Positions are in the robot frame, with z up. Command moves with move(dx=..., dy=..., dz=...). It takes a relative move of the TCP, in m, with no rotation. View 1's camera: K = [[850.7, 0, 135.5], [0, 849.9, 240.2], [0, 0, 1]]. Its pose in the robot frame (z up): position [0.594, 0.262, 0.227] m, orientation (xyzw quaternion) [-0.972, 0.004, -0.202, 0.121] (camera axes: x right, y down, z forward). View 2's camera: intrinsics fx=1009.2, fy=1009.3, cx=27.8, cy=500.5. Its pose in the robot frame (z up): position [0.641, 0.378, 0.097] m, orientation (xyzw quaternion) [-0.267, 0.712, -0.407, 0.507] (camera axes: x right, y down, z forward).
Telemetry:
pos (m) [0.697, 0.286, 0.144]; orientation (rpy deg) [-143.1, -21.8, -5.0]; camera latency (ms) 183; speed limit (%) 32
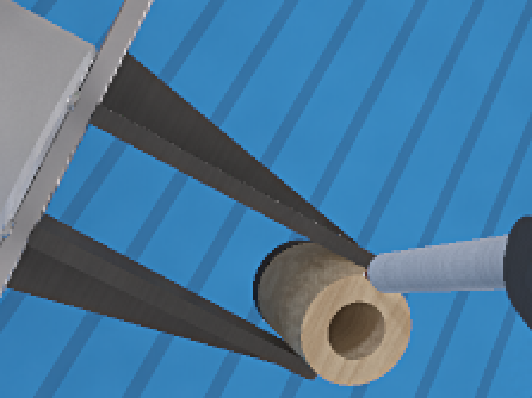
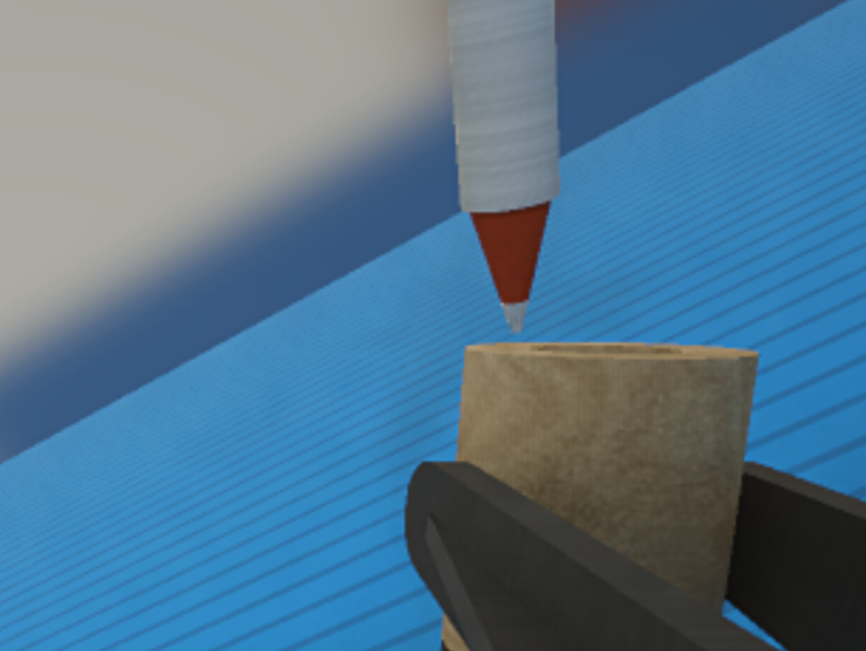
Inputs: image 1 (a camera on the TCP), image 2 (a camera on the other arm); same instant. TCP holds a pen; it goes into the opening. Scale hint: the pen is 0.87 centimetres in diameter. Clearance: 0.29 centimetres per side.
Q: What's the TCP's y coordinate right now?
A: 0.286 m
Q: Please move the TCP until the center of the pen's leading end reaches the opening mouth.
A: move(dx=0.002, dy=-0.012, dz=-0.008)
